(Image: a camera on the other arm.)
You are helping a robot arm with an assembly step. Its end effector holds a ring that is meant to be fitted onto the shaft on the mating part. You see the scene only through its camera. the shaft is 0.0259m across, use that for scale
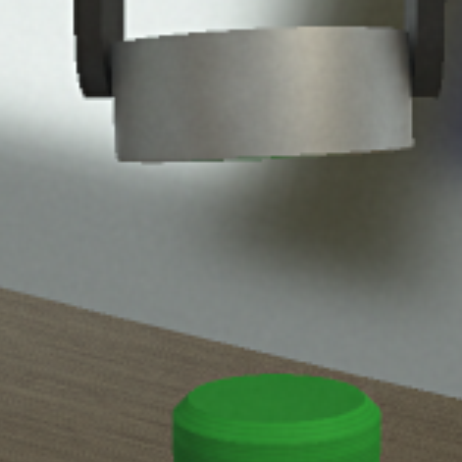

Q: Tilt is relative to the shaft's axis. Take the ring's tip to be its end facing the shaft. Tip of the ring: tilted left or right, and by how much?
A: Right by 3°
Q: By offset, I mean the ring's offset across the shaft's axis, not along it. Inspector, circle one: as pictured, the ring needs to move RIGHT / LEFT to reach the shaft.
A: Right
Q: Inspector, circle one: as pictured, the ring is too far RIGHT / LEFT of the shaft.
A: Left
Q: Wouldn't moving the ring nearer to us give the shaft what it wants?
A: Yes
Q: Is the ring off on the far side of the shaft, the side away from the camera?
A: Yes
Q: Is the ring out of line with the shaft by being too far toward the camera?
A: No
